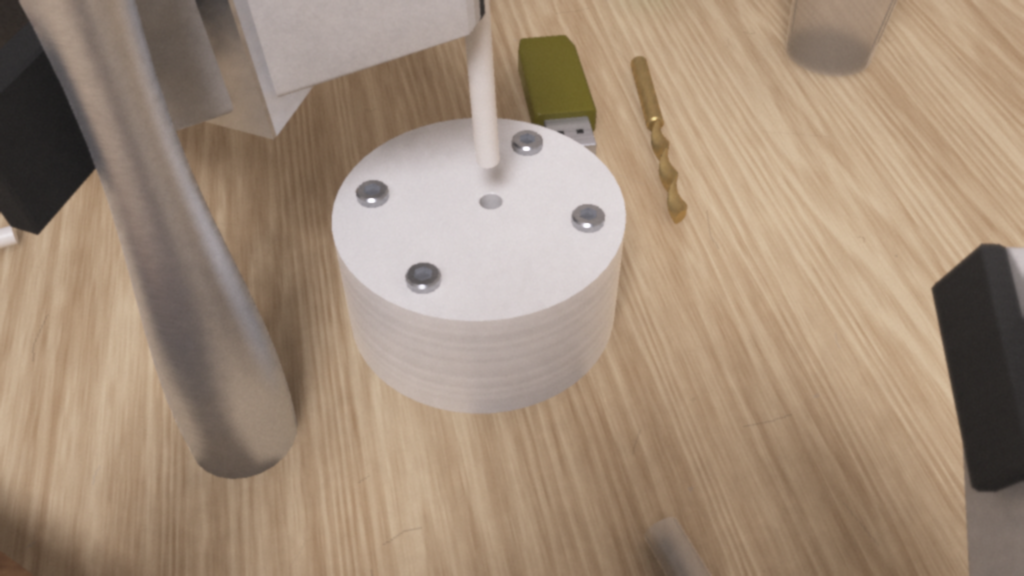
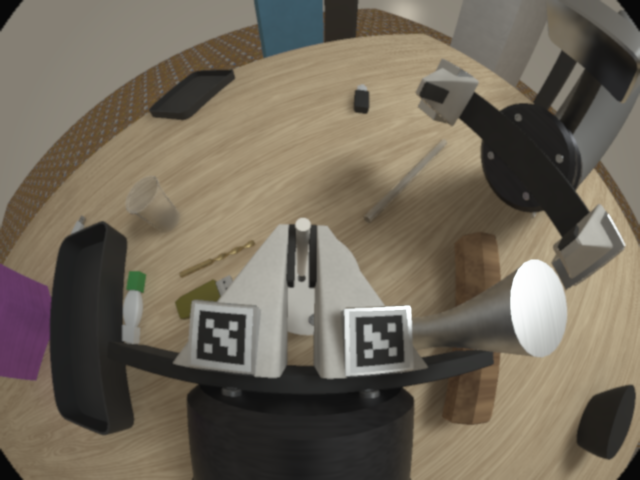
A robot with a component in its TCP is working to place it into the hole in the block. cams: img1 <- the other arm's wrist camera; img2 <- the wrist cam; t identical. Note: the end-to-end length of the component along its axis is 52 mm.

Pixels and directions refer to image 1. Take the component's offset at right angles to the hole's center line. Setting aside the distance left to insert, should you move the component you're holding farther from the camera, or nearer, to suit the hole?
Farther

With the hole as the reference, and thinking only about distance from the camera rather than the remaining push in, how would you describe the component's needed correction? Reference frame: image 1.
Further from the camera

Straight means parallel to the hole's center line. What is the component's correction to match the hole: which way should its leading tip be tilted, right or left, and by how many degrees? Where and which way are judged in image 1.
Left, 2 degrees

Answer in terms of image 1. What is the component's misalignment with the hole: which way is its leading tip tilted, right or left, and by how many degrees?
Right, 2 degrees

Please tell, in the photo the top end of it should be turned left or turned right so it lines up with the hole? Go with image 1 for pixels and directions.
right

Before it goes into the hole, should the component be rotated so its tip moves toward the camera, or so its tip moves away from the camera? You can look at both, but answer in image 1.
It should be rotated so its tip moves toward the camera.

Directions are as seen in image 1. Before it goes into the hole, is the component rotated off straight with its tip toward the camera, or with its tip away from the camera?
It's rotated with its tip away from the camera.

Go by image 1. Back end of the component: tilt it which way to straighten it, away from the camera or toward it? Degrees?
Away from the camera, 5°
